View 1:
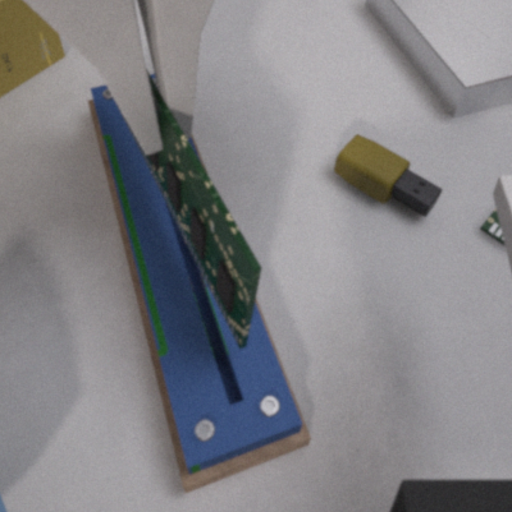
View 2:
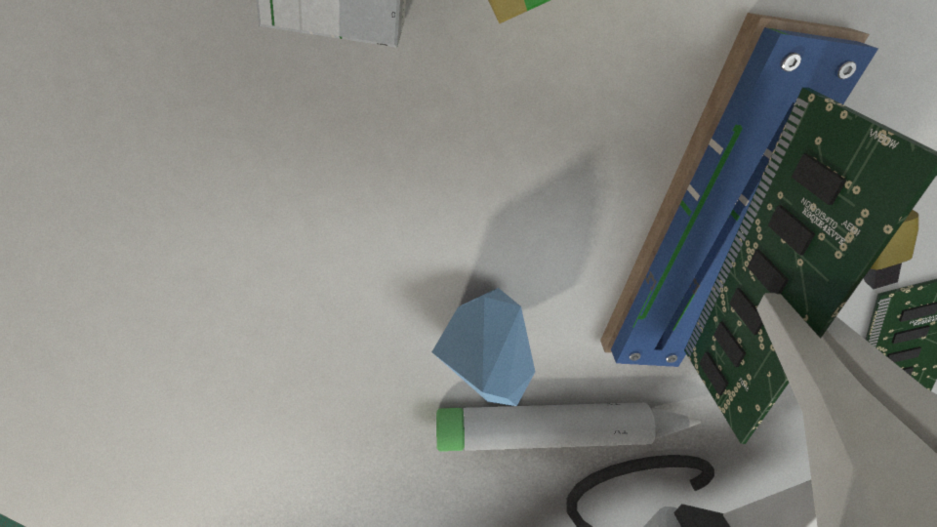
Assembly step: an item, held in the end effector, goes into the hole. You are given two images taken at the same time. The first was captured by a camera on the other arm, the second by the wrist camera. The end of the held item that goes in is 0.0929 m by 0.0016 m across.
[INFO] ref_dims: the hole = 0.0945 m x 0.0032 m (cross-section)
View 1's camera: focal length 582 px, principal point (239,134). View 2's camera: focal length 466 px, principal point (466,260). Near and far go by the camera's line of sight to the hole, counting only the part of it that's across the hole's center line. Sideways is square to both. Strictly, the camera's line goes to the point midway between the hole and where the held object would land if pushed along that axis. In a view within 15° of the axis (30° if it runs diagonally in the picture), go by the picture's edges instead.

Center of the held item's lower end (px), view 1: (164,193)
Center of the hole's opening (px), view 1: (180,228)
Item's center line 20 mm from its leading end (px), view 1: (162,145)
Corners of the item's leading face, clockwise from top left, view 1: (108,88), (113,87), (241,337), (235,340)
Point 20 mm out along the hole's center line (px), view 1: (173,185)
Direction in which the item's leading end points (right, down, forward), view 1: [-0.07, 0.66, 0.75]
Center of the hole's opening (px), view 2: (714,250)
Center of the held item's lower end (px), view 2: (732,246)
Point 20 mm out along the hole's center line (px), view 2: (747,292)
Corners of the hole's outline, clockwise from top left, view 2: (791,106), (802,107), (663,348), (655,348)
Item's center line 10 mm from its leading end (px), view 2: (752,268)
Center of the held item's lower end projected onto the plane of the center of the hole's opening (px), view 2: (720,231)
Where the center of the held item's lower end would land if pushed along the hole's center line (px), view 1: (167,209)

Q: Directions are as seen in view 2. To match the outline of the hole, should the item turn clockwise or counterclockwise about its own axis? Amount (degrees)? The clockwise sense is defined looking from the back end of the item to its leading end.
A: 8 degrees clockwise

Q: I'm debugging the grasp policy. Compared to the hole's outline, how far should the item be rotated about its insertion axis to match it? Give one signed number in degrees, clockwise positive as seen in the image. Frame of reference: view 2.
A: 8°

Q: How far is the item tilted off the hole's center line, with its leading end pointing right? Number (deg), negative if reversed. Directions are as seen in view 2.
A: -2

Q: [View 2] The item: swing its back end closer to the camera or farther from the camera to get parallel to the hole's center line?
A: Closer

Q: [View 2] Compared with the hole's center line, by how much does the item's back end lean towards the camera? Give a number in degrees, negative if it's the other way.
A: -3

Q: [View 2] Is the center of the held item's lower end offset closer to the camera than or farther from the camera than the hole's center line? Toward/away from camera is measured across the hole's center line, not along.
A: Closer

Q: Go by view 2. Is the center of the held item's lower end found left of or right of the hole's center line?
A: Right

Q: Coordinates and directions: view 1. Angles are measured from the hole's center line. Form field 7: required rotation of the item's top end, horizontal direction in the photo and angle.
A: Left, 4°

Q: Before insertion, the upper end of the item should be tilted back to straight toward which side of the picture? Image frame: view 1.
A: Left
